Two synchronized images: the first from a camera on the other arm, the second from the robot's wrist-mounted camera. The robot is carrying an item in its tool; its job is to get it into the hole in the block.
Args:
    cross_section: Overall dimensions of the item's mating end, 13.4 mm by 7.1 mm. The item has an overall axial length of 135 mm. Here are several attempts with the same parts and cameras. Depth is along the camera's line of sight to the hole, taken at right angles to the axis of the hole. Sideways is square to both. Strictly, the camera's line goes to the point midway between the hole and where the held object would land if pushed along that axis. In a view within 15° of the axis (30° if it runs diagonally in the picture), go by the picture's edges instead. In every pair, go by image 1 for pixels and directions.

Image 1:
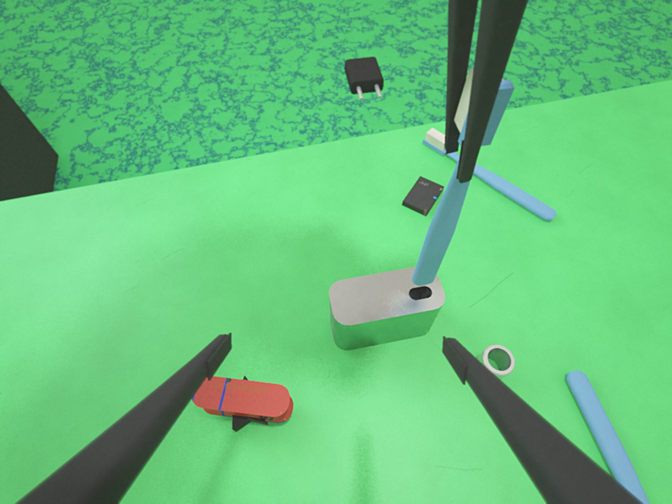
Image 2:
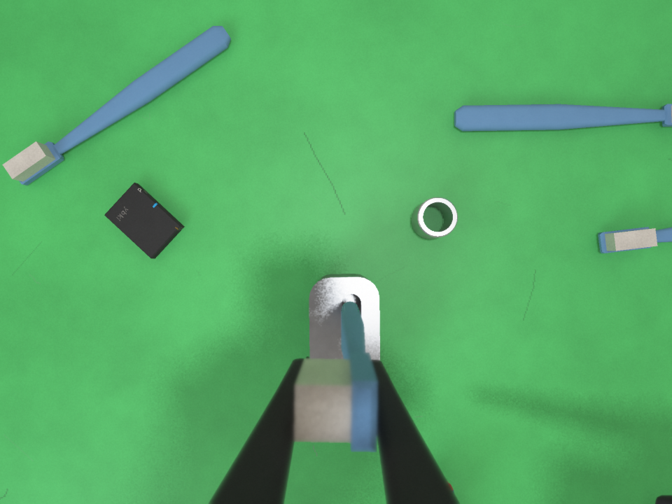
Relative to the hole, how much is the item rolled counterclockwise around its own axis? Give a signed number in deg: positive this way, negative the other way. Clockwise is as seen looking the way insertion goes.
-2
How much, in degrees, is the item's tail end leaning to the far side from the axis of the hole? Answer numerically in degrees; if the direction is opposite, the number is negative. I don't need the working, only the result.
0
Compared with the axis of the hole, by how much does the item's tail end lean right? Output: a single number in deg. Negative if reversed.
0
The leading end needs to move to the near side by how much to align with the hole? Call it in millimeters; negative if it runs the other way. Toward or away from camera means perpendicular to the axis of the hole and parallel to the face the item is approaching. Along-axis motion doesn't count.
0.2
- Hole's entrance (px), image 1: (420, 293)
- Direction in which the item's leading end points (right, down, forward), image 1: [0.01, 0.53, 0.85]

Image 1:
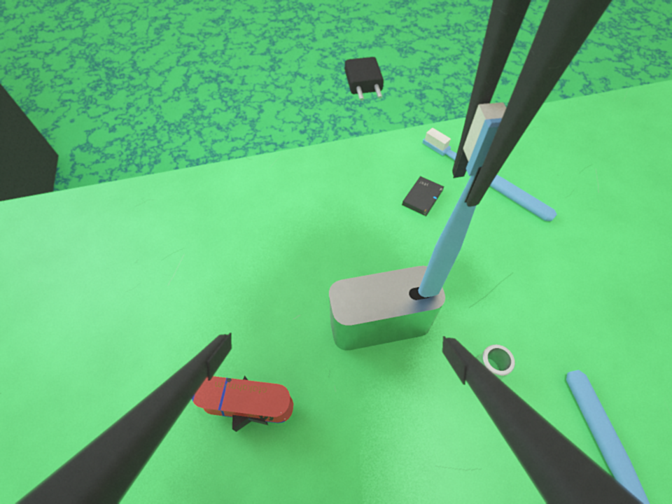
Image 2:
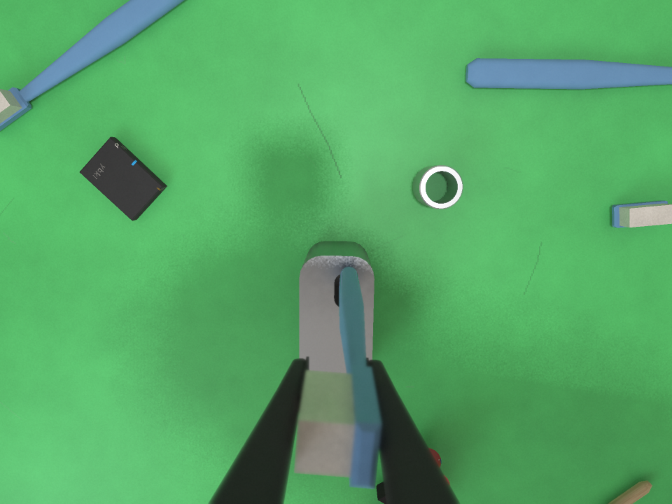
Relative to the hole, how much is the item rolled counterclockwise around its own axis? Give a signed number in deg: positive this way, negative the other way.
-4
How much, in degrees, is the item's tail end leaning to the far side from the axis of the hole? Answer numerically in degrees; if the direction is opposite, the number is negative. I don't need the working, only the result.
0
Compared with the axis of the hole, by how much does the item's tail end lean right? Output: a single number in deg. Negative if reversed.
0
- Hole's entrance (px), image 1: (420, 293)
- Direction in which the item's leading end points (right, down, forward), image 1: [0.01, 0.52, 0.85]

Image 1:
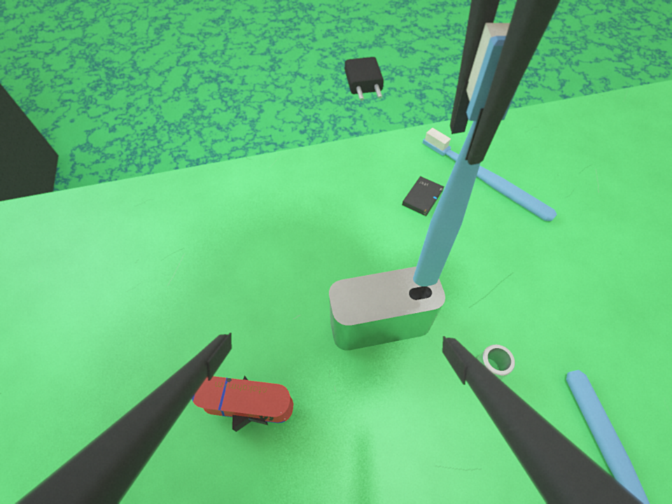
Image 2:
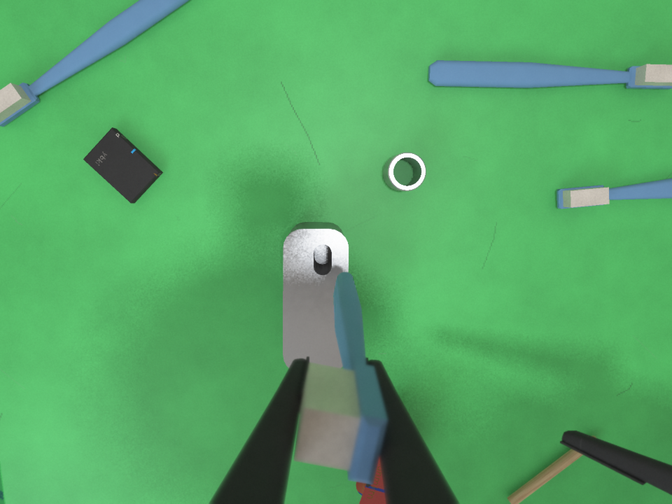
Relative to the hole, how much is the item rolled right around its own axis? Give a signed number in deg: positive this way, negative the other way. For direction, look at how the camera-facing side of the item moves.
-11
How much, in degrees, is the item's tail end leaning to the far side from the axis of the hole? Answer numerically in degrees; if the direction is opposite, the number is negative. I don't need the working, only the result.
1
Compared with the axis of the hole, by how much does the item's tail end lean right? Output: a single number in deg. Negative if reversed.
-1
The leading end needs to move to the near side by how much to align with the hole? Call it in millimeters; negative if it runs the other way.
-10.5
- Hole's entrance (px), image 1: (420, 293)
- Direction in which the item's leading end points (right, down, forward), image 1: [0.01, 0.54, 0.84]

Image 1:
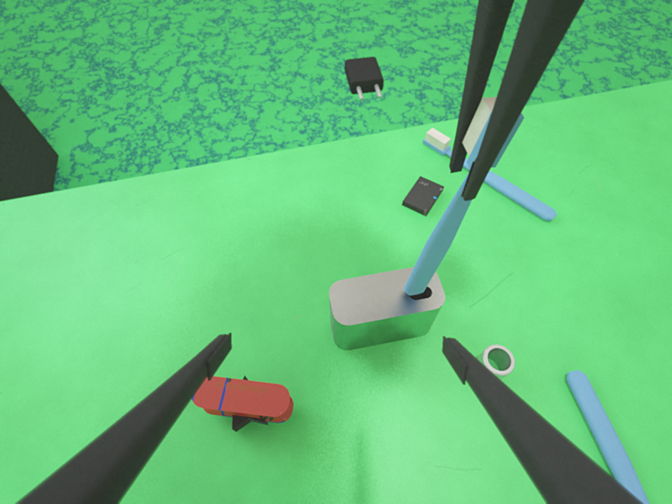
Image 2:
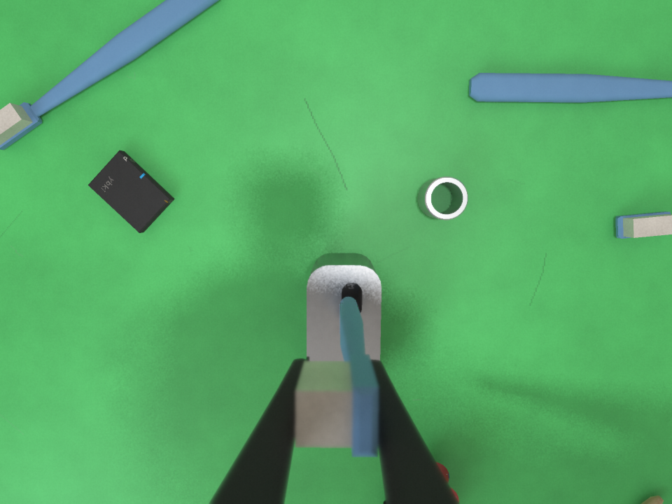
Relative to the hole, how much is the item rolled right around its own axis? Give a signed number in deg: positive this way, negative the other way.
0
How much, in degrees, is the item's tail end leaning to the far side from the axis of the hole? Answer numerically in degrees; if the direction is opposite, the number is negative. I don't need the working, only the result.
3
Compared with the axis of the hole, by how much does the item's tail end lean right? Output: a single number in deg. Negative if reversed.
4
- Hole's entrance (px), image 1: (420, 293)
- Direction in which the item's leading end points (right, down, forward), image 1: [-0.09, 0.54, 0.84]

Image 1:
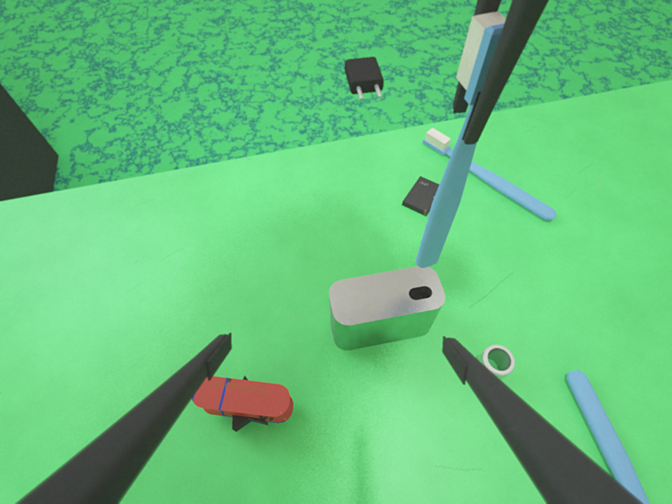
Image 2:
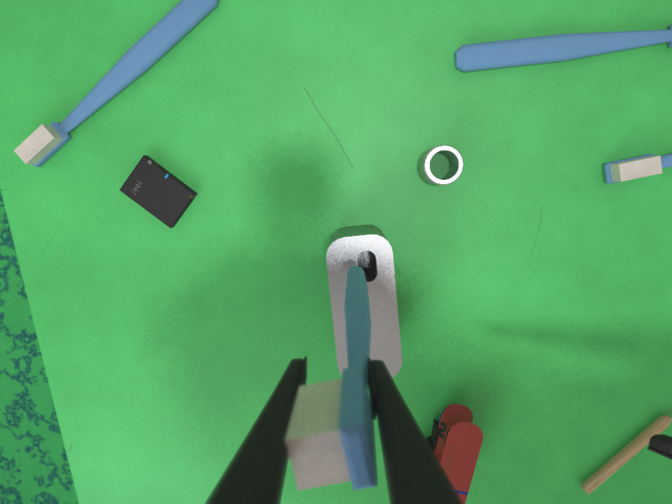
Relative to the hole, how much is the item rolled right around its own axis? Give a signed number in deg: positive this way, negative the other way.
7
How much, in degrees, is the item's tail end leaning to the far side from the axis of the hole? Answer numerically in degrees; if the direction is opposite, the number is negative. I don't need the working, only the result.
1
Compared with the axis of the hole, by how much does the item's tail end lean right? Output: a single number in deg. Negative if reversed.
-1
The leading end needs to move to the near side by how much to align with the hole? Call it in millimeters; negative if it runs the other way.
4.2
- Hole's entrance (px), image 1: (420, 293)
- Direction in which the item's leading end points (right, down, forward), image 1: [0.01, 0.54, 0.84]

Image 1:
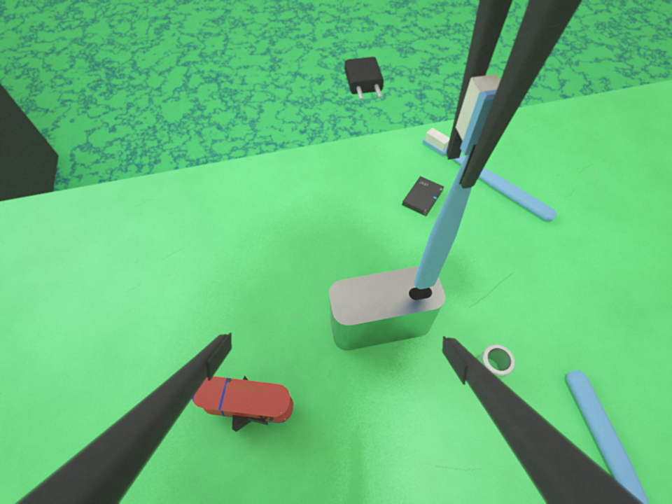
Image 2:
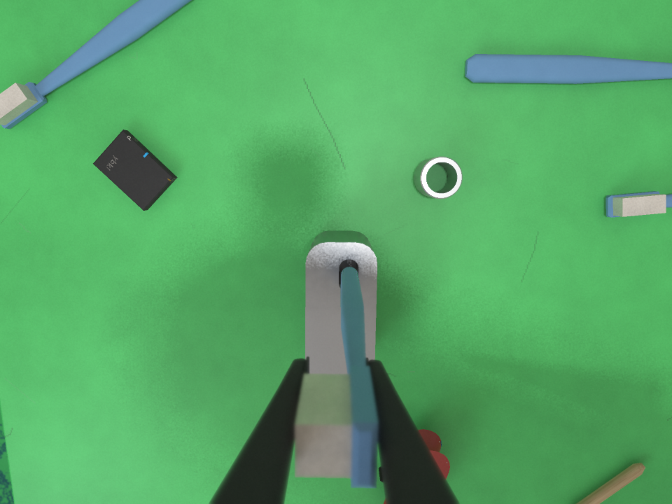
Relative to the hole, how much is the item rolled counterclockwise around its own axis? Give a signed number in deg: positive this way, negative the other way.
0
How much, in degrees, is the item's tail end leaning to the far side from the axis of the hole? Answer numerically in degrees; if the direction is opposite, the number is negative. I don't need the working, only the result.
0
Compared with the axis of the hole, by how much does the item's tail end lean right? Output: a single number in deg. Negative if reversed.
0
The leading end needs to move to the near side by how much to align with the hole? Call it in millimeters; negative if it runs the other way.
0.0
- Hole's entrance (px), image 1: (420, 293)
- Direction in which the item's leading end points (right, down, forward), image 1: [0.01, 0.53, 0.85]
